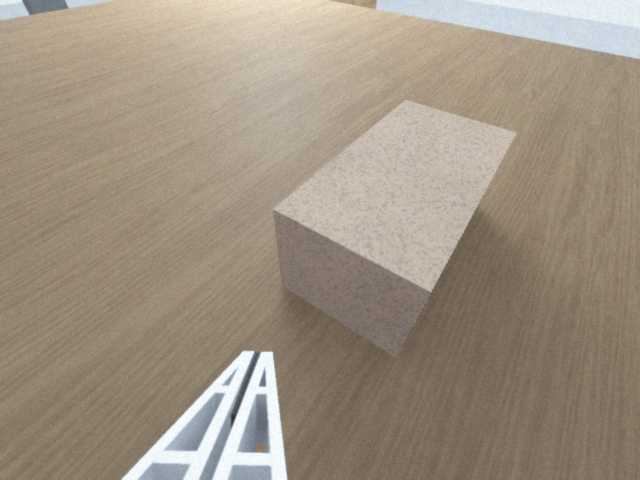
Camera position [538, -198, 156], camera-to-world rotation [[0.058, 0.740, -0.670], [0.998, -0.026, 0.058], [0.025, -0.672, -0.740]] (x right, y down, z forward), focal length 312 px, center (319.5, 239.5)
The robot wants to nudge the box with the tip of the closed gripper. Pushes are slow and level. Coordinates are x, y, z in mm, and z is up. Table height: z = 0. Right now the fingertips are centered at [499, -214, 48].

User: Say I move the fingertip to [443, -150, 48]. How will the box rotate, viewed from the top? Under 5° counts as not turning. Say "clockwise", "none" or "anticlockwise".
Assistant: anticlockwise

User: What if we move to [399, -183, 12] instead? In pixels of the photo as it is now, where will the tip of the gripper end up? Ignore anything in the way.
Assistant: [325, 229]

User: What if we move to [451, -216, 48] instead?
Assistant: [261, 258]
